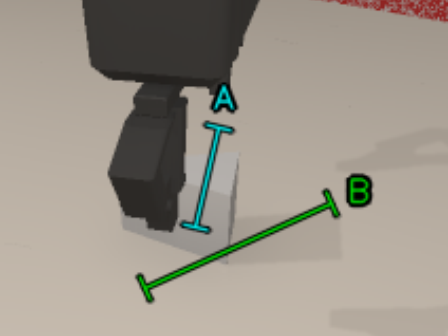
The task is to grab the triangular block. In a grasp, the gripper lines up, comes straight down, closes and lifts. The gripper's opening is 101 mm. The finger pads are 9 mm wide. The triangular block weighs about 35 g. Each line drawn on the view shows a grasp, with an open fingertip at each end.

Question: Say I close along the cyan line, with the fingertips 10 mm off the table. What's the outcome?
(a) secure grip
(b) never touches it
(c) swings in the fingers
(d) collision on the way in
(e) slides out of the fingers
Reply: d
